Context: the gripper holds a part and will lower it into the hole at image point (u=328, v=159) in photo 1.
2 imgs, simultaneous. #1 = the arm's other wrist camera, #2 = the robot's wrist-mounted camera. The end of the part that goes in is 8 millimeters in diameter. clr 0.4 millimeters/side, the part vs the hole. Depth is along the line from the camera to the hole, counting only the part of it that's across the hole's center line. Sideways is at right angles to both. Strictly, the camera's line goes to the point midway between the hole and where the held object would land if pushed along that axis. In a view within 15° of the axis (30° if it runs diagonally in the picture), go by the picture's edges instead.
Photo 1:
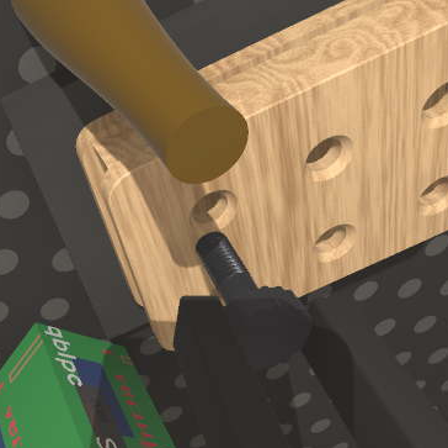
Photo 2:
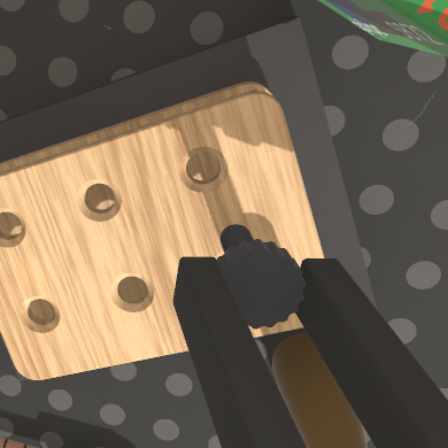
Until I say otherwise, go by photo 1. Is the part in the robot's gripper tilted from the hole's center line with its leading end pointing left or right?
right
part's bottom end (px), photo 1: x=210, y=243
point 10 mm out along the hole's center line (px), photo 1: x=355, y=182
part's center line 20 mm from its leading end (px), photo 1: x=244, y=300
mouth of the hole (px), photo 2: x=132, y=292
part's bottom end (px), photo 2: x=235, y=237
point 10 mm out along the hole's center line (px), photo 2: x=128, y=308
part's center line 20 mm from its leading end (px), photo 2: x=249, y=268
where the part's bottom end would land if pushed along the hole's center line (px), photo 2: x=234, y=236
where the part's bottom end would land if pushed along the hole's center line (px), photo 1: x=209, y=242
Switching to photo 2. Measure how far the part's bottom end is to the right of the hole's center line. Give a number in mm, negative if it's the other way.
26.7
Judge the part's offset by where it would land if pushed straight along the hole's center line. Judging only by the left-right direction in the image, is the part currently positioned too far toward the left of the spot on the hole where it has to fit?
No
